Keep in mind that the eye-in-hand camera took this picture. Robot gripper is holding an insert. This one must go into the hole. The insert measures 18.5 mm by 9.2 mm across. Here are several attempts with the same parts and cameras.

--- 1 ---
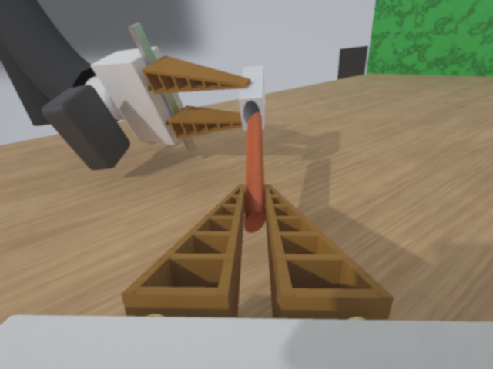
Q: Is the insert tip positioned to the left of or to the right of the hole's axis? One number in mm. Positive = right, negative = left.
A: 2
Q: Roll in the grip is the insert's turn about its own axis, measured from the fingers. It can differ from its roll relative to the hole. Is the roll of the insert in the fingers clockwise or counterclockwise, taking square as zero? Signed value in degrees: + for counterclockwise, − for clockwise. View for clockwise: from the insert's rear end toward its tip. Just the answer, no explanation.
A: -16.3
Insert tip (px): [254, 124]
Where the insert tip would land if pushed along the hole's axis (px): [254, 117]
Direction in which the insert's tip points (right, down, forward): [0.02, -0.74, 0.68]
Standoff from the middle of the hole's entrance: 8 mm

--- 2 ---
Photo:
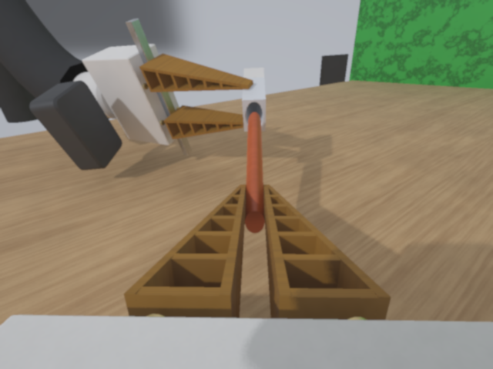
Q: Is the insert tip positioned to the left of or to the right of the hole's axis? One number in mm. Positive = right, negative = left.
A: 0
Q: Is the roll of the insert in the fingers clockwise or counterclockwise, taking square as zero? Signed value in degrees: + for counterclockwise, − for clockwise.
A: 0.0
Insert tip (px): [254, 124]
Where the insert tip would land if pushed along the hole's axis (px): [254, 118]
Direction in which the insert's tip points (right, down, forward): [0.02, -0.74, 0.68]
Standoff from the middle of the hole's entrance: 7 mm

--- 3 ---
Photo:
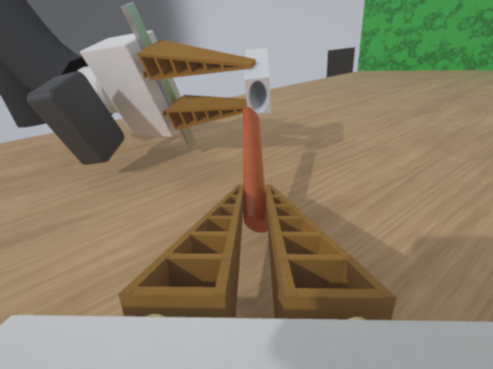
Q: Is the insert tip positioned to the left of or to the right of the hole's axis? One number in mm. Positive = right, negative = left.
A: -5
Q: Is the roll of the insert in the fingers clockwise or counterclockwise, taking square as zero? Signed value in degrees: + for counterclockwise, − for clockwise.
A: 25.9
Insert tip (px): [251, 117]
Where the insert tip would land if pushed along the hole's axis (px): [251, 112]
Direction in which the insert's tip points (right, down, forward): [-0.02, -0.79, 0.61]
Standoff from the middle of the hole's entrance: 7 mm

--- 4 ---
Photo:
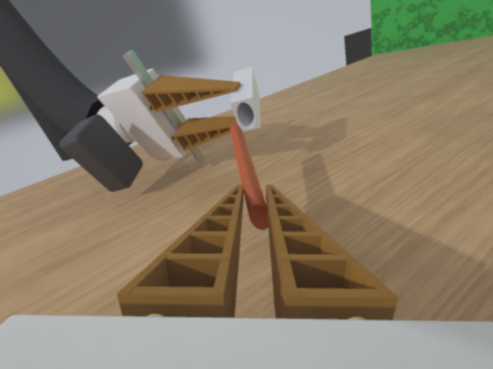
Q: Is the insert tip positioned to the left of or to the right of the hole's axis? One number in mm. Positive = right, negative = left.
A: -5
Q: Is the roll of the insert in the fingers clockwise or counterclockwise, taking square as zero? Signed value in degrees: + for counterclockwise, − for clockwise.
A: 17.1
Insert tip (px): [237, 135]
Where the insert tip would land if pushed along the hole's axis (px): [238, 125]
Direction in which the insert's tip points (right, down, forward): [-0.15, -0.62, 0.77]
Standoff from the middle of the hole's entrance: 13 mm

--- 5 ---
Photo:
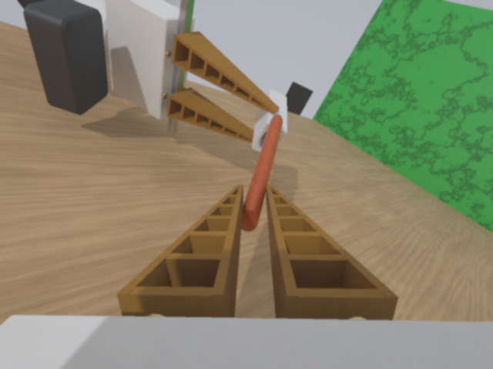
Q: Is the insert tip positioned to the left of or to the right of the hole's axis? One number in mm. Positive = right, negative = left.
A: 4
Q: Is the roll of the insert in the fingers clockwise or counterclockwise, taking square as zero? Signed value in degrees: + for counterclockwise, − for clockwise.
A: -10.0
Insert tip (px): [275, 125]
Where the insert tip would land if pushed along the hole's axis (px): [275, 125]
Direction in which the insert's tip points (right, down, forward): [0.23, -0.71, 0.66]
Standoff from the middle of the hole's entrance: 1 mm
